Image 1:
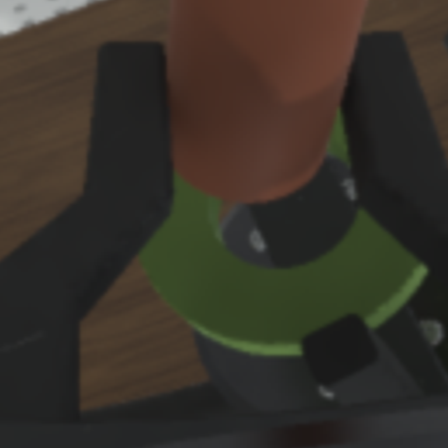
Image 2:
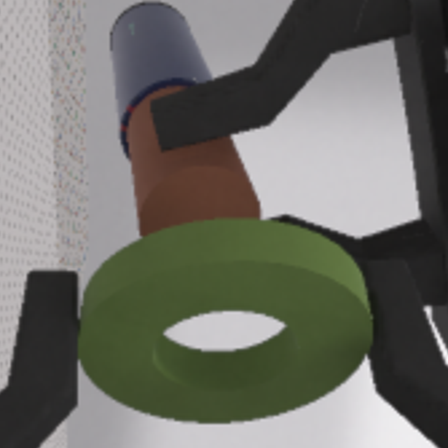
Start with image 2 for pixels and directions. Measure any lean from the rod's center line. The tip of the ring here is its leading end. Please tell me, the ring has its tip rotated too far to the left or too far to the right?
Too far to the right.

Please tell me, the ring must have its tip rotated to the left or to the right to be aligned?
To the left.

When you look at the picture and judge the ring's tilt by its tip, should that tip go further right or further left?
The tip should go further left.

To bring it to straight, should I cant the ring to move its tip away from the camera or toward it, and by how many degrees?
Tip away from the camera, 17°

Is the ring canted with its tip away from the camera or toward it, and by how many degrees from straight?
Tip toward the camera, 17°

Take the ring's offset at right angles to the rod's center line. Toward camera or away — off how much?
7.5 mm away from the camera.

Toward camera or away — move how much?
7.5 mm toward the camera.

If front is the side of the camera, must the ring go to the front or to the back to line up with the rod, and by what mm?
To the front, 7.5 mm.
